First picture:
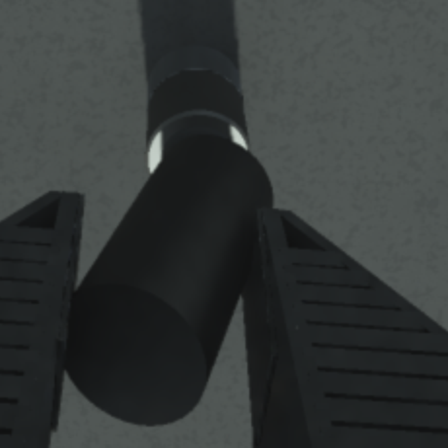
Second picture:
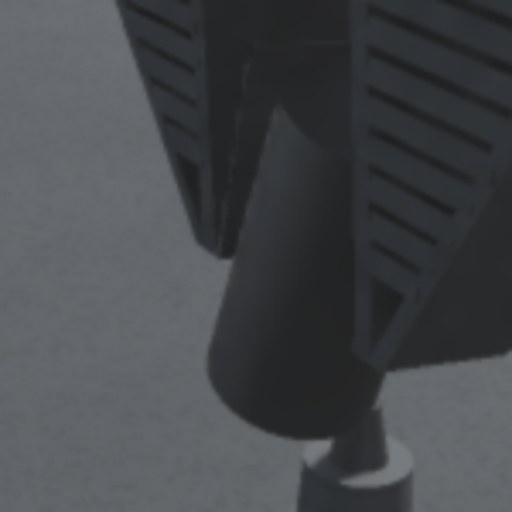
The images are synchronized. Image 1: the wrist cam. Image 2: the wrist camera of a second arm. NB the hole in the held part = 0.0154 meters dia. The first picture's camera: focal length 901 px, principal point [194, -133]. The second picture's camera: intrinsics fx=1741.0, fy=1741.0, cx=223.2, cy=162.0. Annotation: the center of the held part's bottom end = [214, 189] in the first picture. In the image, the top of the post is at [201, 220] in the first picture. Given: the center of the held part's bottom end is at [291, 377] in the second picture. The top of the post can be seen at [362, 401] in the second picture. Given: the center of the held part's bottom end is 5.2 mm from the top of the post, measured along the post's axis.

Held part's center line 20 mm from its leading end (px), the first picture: [174, 268]
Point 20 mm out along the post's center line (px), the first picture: [206, 308]
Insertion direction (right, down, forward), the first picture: [-0.03, -0.25, 0.97]
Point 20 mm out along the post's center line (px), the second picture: [373, 239]
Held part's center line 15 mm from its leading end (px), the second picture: [323, 276]
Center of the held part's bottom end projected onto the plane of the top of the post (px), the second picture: [289, 419]
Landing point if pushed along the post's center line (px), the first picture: [212, 170]

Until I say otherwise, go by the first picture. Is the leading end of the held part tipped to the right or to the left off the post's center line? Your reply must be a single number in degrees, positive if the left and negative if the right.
-19

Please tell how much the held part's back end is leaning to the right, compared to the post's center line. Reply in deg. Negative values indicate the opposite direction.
-19

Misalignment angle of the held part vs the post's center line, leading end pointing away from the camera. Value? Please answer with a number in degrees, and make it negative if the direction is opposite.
+4

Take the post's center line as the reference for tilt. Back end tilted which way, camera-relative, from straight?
Toward the camera.

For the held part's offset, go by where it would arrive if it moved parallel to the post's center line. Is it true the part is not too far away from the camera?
Yes

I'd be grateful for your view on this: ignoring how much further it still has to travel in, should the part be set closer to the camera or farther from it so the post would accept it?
farther

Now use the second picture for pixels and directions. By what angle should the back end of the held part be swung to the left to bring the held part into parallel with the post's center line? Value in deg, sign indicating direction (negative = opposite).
+11

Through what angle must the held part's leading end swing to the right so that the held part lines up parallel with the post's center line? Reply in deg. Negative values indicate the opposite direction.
+11
